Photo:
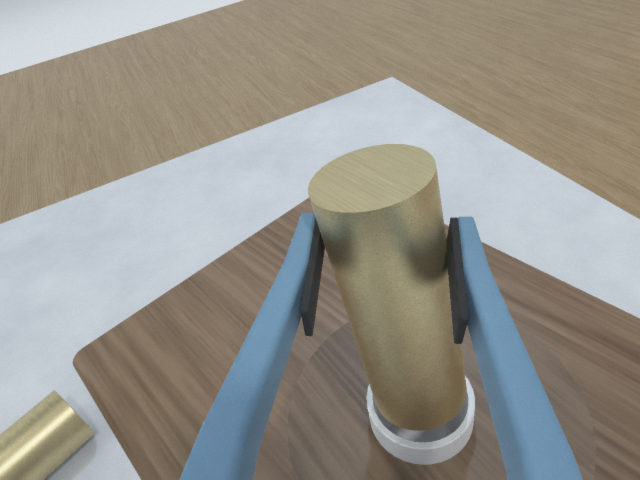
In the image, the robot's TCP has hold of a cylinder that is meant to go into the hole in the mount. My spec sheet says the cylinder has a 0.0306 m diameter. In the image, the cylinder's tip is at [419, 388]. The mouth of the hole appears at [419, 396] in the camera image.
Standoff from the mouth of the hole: 0.0056 m
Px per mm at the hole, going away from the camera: 2.7
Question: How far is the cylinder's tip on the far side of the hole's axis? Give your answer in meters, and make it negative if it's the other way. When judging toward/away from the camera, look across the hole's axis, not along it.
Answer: -0.0004
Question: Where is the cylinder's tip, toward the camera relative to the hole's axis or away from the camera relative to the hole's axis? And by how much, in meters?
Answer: Toward, 0.0004 m
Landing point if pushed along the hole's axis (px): [419, 397]
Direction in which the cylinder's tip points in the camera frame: [0.25, 0.78, 0.57]
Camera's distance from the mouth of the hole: 17.7 cm
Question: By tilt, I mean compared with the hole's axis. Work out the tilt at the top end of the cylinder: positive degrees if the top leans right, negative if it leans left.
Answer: -6°
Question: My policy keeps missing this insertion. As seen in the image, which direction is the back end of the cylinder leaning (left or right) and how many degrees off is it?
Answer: Left, 6 degrees
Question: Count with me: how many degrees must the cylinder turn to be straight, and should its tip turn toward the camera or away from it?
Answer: 5 degrees, away from the camera.
